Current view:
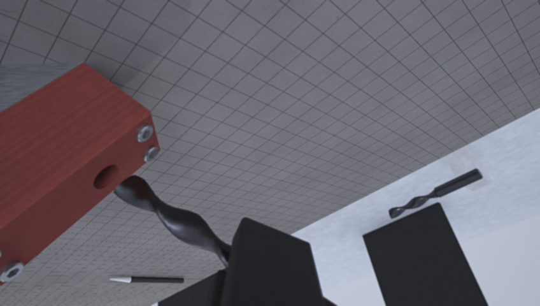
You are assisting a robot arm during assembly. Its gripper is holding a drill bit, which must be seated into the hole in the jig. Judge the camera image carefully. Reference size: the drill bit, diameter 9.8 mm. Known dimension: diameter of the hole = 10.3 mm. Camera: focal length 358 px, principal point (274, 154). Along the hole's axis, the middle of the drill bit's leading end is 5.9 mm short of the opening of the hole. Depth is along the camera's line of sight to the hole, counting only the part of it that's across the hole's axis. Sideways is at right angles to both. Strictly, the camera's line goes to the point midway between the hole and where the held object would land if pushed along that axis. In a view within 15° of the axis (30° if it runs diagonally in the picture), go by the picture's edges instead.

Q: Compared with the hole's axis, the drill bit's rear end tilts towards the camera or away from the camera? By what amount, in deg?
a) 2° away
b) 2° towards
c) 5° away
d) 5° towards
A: d

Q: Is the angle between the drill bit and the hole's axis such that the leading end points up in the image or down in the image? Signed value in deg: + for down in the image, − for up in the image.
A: +5
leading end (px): (125, 184)
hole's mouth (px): (106, 176)
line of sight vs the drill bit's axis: 57°
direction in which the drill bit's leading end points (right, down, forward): [-0.84, -0.46, 0.28]
